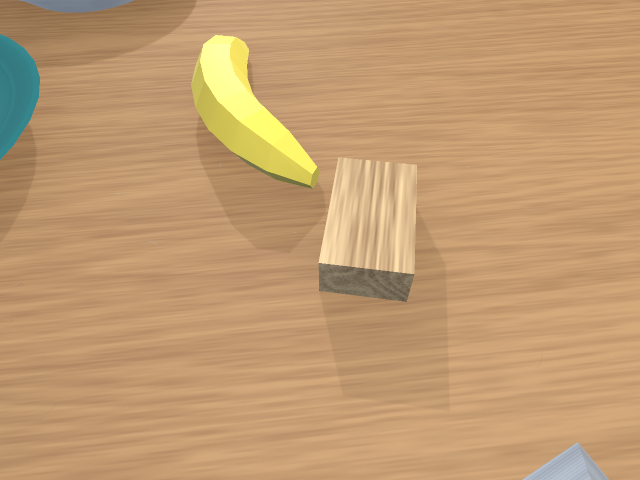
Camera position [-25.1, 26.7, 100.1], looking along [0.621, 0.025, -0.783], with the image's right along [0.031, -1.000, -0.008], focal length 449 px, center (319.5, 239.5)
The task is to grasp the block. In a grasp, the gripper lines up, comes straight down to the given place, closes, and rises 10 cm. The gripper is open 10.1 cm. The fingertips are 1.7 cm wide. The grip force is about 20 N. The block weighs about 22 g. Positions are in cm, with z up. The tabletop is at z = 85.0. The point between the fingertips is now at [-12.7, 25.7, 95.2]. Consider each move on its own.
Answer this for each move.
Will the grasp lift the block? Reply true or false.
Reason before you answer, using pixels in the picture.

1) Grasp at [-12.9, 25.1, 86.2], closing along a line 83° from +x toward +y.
Open fingertips: [252, 205] and [498, 232]
Their height above the table: 1.2 cm
Way in: clear.
The fingers overlap it by 0.7 cm from their tips.
Width at the pads: 3.3 cm
Once gripped, the pads press on it head-on.
Weight: about 22 g
Center of mass: [370, 224], 0.2 cm horizontally from the middle of where it's gripped
The pads can hold that.
Answer: true

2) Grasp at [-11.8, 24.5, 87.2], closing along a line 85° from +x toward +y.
Open fingertips: [263, 172] and [512, 192]
Their height above the table: 2.2 cm
Way in: clear.
Between the pads: nothing. They close 0.3 cm short of it.
Answer: false

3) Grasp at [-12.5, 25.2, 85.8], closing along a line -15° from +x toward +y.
Open fingertips: [333, 319] and [390, 142]
Their height above the table: 0.8 cm
Way in: clear.
The fingers overlap it by 1.1 cm from their tips.
Width at the pads: 5.9 cm
Once gripped, the pads press on it about 5° from head-on.
Weight: about 22 g
Center of mass: [370, 224], 0.3 cm horizontally from the middle of where it's gripped
The pads can hold that.
Answer: true

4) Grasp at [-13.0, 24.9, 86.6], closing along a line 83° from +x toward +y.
Open fingertips: [254, 200] and [505, 227]
Their height above the table: 1.6 cm
Way in: clear.
The fingers overlap it by 0.3 cm from their tips.
Width at the pads: 3.3 cm
Once gripped, the pads press on it head-on.
Weight: about 22 g
Center of mass: [370, 224], 0.1 cm horizontally from the middle of where it's gripped
The pads can hold that.
Answer: true

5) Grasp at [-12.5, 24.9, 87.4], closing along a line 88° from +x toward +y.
Open fingertips: [251, 184] and [508, 195]
Their height above the table: 2.4 cm
Way in: clear.
Between the pads: nothing. They close 0.5 cm short of it.
Answer: false
